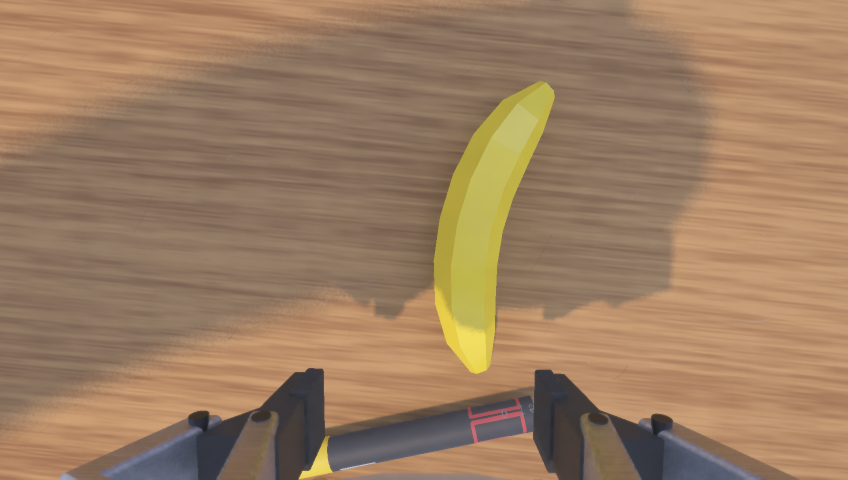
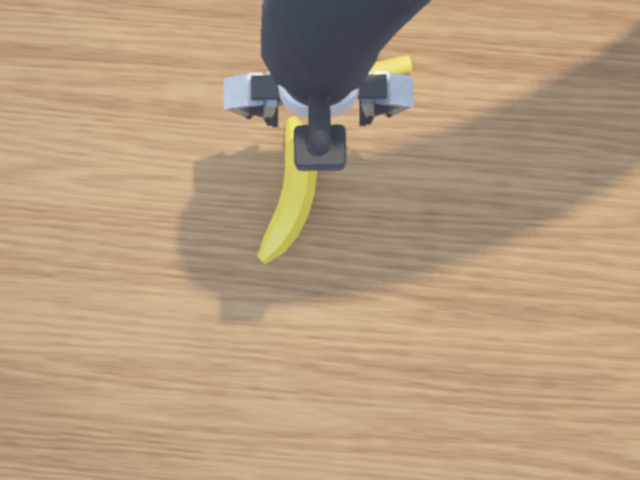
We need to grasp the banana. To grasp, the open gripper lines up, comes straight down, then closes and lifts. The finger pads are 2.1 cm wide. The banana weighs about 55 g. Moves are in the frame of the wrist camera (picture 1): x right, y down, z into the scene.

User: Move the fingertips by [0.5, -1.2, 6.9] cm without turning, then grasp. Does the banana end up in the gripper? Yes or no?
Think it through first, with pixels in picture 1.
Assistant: Open fingertips: [368, 324] and [506, 324]
Their height above the table: 0.4 cm
Way in: clear.
The fingers overlap it by 1.9 cm from their tips.
Width at the pads: 2.6 cm
Once gripped, the pads press on it about 10° from head-on.
Weight: about 55 g
Center of mass: [481, 226], 5.0 cm horizontally from the middle of where it's gripped
The pads can hold that.
Answer: Yes

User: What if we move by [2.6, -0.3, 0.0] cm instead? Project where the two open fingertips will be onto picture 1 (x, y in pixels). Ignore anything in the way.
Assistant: [405, 395] and [615, 396]

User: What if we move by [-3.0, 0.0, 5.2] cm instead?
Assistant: [284, 357] and [434, 358]
